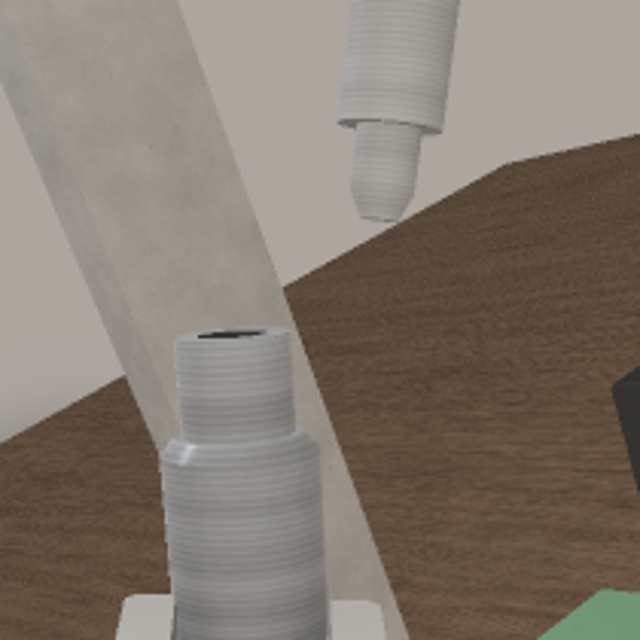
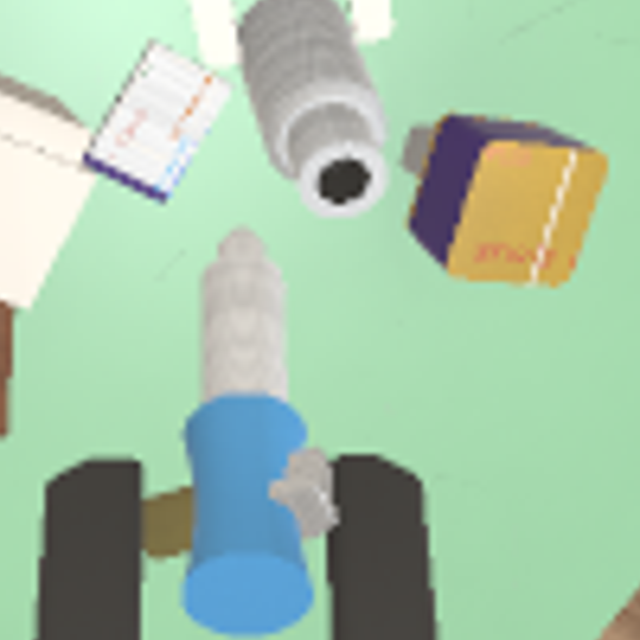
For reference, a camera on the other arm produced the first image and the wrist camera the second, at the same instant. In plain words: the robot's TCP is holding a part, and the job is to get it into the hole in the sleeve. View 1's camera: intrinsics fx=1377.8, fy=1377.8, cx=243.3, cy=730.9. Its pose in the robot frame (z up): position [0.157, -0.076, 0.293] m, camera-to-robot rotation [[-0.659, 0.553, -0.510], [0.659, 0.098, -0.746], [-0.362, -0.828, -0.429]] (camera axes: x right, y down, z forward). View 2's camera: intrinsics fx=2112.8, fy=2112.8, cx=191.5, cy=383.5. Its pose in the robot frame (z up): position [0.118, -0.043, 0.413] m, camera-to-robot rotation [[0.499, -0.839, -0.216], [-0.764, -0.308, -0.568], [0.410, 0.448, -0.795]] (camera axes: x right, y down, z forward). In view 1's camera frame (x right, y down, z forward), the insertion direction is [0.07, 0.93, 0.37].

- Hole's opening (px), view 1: [232, 334]
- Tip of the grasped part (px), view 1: [378, 219]
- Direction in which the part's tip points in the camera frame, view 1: [-0.10, 0.95, 0.30]
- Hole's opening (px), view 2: [343, 181]
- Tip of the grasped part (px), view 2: [241, 238]
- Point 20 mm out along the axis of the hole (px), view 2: [397, 332]
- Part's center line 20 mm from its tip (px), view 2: [244, 425]
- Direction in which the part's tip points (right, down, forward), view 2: [0.01, -0.70, 0.71]
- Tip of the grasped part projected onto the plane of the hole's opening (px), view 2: [229, 195]
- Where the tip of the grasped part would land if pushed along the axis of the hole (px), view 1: [381, 326]

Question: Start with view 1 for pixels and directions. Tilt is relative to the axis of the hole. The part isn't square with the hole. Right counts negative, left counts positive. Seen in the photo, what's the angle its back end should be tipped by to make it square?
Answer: 9°

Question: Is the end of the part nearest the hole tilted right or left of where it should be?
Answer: left

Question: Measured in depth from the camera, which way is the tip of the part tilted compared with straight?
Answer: Toward the camera
